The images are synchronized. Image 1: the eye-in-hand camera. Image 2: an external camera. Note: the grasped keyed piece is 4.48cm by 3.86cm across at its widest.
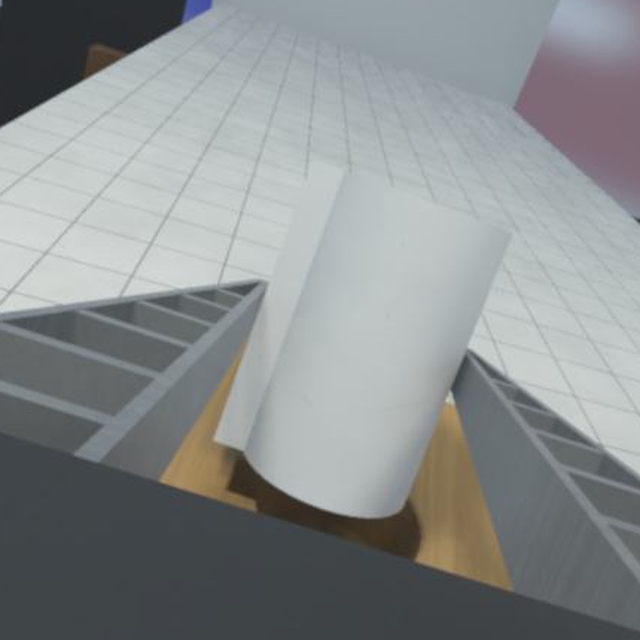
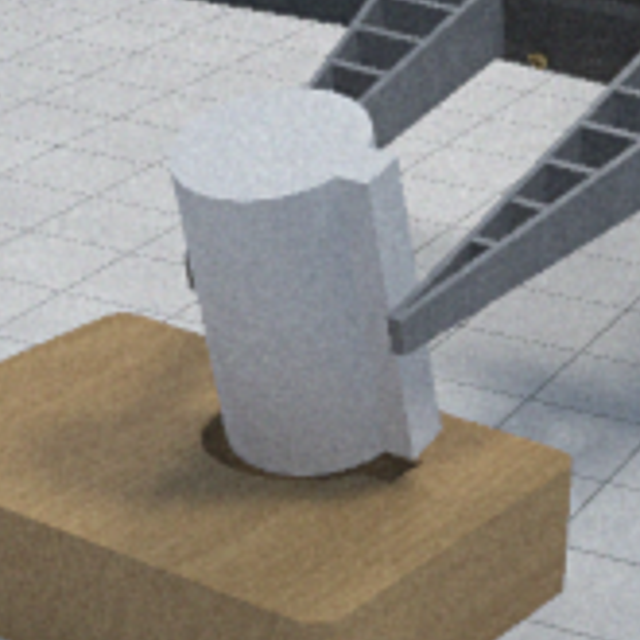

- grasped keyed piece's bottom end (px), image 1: (325, 469)
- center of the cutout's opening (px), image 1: (340, 509)
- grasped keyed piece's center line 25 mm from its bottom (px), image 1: (363, 367)
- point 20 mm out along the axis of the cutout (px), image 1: (369, 442)
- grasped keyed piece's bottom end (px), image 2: (321, 412)
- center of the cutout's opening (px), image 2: (299, 435)
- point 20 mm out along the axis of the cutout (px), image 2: (302, 343)
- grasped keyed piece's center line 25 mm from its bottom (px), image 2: (301, 310)
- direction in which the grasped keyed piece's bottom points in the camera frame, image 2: [0.12, 0.86, 0.50]
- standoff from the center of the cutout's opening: 7.8 mm
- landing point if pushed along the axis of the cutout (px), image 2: (319, 448)
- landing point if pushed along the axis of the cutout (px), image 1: (314, 494)

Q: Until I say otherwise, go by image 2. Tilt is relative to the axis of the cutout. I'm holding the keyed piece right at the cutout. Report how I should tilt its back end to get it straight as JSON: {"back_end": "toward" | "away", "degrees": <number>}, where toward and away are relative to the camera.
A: {"back_end": "away", "degrees": 14}

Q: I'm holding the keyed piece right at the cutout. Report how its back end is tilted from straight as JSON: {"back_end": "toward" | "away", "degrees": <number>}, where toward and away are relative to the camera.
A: {"back_end": "toward", "degrees": 14}

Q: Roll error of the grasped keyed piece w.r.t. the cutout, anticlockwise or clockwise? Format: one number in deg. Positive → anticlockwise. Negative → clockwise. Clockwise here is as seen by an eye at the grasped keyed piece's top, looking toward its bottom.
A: 1

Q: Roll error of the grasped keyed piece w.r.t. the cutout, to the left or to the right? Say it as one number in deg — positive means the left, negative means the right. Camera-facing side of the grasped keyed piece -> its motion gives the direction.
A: -1

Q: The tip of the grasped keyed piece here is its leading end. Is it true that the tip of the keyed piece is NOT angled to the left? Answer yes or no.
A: yes

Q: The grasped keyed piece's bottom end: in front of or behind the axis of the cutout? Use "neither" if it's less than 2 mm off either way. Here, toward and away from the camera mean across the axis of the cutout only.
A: in front
